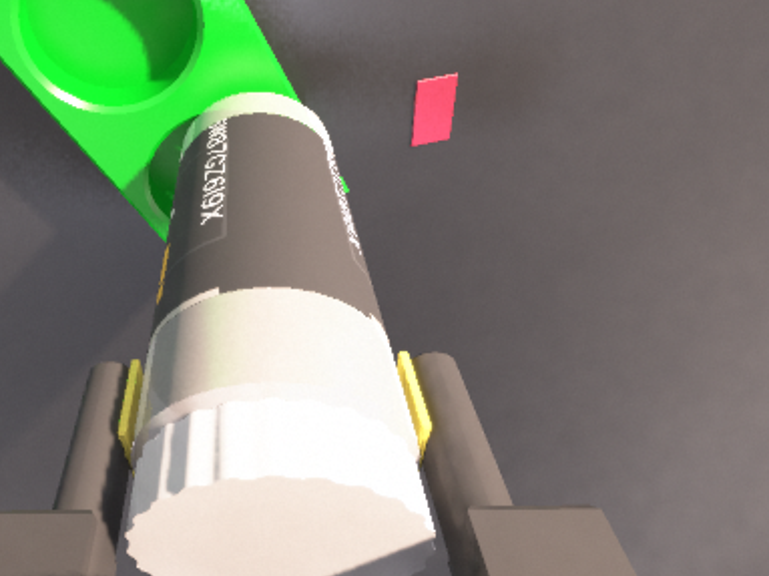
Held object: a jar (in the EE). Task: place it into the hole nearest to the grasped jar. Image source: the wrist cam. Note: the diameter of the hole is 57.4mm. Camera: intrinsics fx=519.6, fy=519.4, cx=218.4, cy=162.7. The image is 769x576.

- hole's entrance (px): [221, 179]
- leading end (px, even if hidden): [255, 156]
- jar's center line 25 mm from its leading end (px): [257, 196]
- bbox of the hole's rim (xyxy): [148, 114, 290, 234]
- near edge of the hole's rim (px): [199, 119]
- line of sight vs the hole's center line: 35.2°
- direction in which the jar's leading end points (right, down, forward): [0.03, -0.55, 0.84]
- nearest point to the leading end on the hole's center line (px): [223, 187]
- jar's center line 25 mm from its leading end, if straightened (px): [270, 195]
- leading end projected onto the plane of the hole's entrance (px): [252, 148]
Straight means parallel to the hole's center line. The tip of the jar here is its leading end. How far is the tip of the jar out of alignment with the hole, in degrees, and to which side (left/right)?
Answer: 9.9 degrees, right
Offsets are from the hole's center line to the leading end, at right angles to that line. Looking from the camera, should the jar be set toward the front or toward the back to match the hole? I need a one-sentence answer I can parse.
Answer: It should be set toward the back.
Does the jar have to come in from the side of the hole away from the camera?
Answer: No
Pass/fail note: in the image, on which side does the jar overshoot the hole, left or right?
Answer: Right
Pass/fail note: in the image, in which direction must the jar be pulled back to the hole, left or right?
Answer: Left
